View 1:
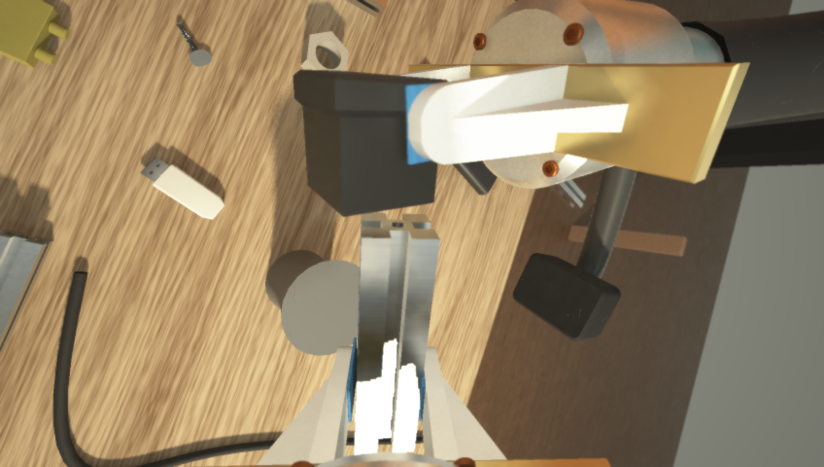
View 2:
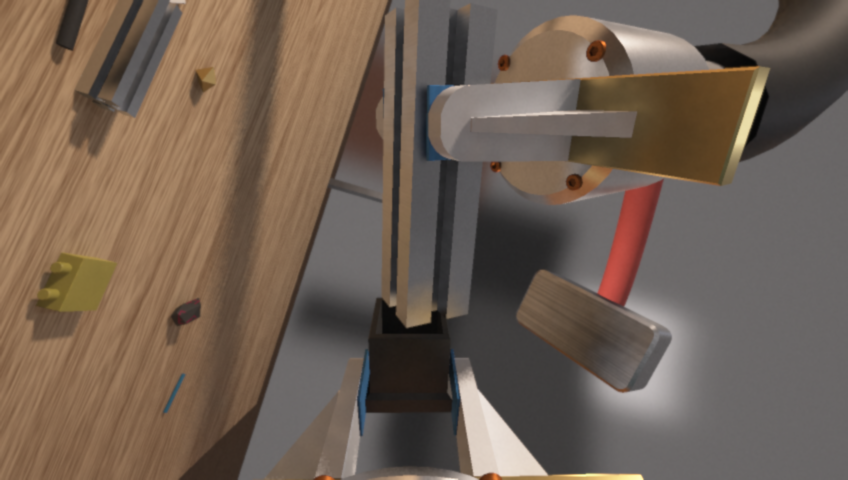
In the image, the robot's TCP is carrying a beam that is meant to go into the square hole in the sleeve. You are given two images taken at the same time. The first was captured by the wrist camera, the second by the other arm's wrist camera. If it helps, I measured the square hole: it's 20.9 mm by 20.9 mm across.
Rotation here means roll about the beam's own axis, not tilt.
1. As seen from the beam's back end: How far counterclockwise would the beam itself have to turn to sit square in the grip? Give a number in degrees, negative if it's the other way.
5
